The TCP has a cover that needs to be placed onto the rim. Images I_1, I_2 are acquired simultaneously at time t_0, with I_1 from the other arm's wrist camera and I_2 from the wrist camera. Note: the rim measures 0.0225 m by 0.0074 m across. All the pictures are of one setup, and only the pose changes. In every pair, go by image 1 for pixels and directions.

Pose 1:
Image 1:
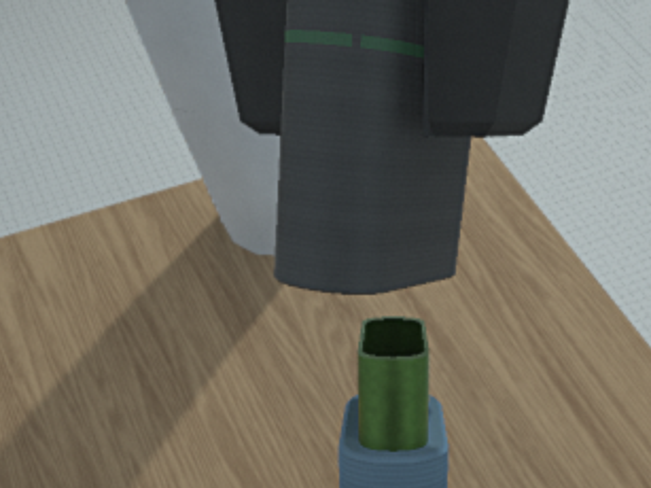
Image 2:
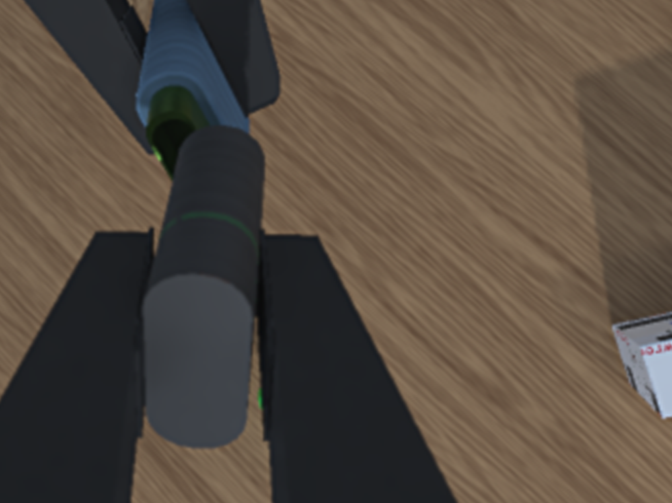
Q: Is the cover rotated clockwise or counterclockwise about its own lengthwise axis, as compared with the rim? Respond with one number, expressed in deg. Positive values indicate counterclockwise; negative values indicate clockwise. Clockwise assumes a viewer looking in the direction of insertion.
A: -28
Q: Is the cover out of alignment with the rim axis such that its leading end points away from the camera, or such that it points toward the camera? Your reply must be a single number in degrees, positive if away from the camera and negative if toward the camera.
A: 0
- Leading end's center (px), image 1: [370, 277]

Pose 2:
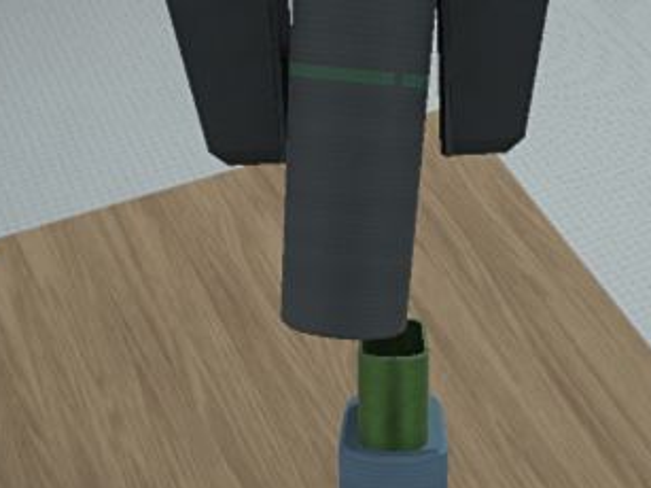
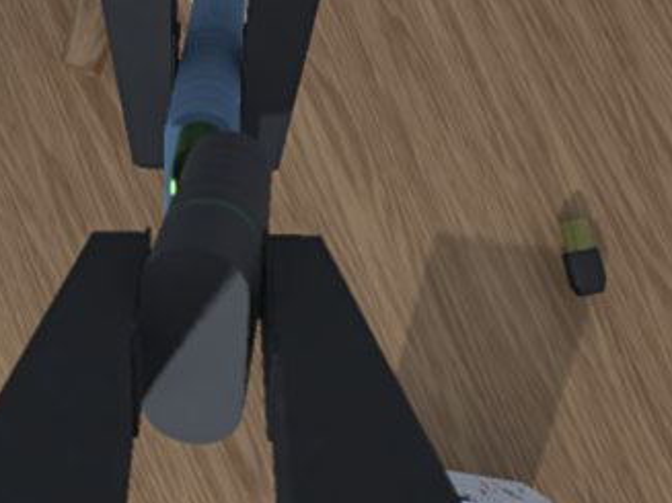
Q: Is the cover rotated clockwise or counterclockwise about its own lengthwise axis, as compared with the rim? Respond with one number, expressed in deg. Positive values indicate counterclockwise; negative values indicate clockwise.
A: 0
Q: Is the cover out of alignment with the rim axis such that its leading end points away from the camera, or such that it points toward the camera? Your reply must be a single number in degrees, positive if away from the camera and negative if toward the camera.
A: 3
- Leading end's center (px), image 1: [347, 306]

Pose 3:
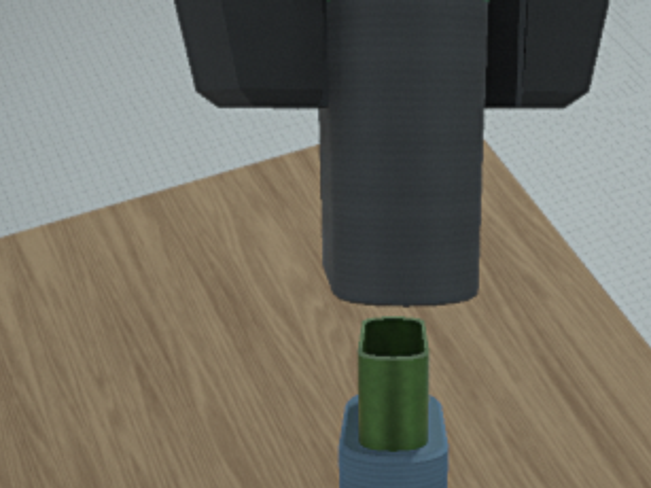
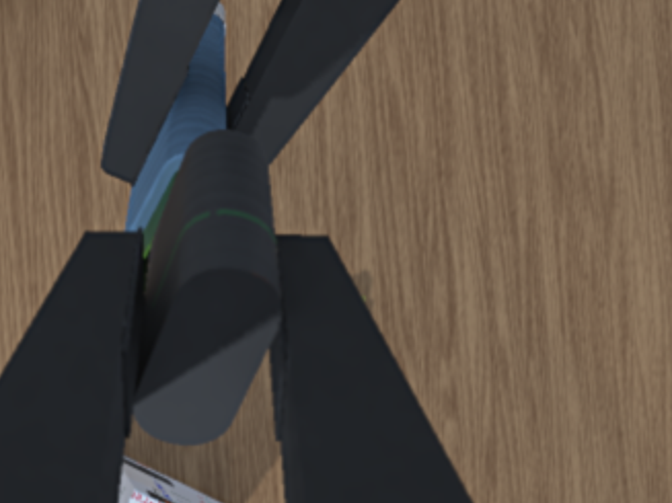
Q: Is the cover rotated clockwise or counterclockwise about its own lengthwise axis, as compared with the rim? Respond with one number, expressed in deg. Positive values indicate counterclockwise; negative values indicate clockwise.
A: 7
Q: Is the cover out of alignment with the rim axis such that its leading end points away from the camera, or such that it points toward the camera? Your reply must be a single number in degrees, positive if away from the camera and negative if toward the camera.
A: 0
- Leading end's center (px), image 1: [394, 280]
